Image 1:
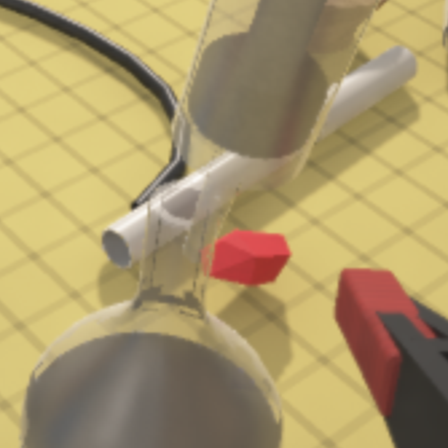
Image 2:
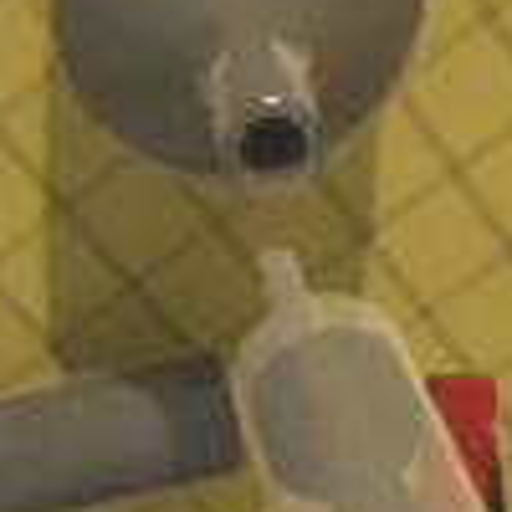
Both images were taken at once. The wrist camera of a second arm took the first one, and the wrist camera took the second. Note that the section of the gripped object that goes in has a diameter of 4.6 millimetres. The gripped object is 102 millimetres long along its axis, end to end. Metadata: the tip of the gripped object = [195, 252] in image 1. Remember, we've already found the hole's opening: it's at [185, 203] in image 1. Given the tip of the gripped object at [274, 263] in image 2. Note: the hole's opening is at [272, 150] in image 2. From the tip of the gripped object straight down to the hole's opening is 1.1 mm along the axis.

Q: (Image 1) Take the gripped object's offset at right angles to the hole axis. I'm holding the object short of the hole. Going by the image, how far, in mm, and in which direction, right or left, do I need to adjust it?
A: 3 mm, left
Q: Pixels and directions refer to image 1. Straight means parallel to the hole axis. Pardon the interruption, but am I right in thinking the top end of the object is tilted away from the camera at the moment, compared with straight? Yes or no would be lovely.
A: No
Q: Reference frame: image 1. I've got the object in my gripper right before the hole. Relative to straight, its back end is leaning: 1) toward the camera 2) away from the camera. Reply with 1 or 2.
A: 1
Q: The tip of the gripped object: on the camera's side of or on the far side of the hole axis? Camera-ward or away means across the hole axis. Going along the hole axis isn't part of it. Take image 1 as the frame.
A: Camera's side
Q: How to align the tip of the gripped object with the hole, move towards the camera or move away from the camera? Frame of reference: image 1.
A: Away
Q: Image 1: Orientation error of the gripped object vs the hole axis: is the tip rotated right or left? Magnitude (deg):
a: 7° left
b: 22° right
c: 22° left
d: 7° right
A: a
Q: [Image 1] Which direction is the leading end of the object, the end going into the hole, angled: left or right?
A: left
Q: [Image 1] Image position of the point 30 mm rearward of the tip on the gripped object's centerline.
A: [259, 86]
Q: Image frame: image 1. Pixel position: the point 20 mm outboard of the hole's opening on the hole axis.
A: [203, 89]
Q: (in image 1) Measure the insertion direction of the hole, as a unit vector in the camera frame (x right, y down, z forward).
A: [-0.01, 0.68, 0.74]
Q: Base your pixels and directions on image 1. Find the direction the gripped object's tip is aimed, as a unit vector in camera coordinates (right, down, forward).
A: [-0.12, 0.60, 0.79]
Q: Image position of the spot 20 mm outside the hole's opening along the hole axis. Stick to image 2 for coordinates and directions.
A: [291, 230]
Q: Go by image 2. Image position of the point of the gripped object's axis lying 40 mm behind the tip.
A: [365, 487]
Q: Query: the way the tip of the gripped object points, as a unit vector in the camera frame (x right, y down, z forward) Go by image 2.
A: [-0.17, -0.66, 0.73]
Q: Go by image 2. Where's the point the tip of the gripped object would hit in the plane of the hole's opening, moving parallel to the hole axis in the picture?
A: [273, 258]
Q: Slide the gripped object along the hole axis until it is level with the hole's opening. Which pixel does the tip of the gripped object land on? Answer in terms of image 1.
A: [194, 258]
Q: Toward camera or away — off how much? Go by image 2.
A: 11 mm away from the camera.
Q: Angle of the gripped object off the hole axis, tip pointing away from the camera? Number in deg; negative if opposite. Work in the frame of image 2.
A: -6
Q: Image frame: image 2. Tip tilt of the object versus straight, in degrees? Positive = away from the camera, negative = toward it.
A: -6°
